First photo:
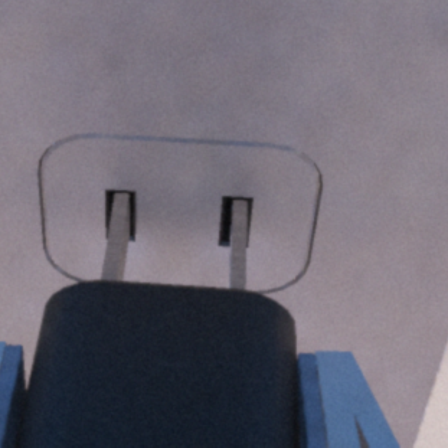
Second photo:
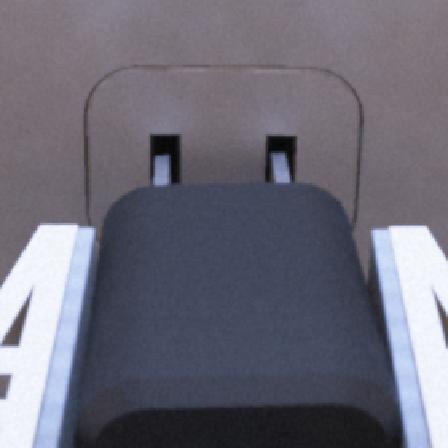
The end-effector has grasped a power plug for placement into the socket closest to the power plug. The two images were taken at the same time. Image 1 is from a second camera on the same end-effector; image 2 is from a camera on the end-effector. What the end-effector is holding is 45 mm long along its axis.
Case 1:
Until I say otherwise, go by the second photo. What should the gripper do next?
Shift the power plug 1.2 mm toward the viewer. Then guide it straight in.
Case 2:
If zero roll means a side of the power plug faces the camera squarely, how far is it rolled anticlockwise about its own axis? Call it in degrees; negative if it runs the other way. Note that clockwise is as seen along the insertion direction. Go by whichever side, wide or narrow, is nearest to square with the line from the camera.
-3.3
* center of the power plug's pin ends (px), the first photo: [180, 214]
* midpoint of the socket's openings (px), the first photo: [177, 219]
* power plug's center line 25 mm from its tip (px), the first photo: [161, 426]
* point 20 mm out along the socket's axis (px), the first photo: [167, 380]
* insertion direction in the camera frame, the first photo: [0.04, -0.59, 0.81]
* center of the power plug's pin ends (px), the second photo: [220, 178]
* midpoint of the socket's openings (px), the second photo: [222, 167]
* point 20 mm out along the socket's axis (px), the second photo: [225, 272]
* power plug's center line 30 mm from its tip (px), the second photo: [231, 355]
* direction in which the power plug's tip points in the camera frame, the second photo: [-0.04, -0.32, 0.95]
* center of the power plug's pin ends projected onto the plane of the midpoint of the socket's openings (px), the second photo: [220, 177]
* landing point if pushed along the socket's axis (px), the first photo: [180, 212]
